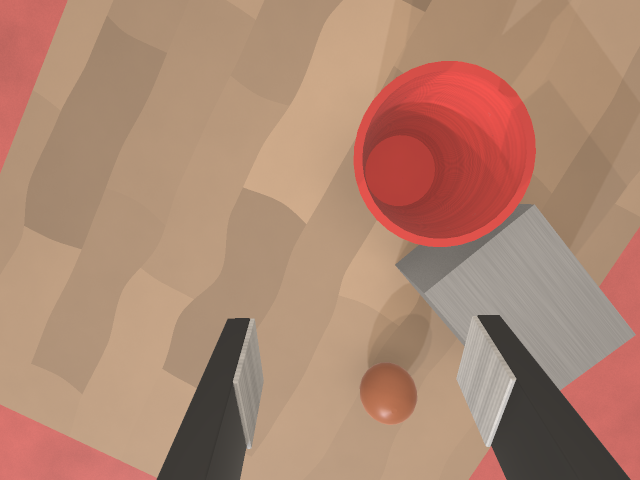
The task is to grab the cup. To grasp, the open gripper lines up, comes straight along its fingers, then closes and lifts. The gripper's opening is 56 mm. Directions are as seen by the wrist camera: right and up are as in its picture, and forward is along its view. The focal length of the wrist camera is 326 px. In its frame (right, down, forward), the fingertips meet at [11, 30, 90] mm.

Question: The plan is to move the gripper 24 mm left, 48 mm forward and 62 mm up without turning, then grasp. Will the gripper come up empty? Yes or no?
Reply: Yes

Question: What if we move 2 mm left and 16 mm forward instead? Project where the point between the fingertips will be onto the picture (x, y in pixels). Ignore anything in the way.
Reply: [349, 332]

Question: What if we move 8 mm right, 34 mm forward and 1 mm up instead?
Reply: [370, 316]
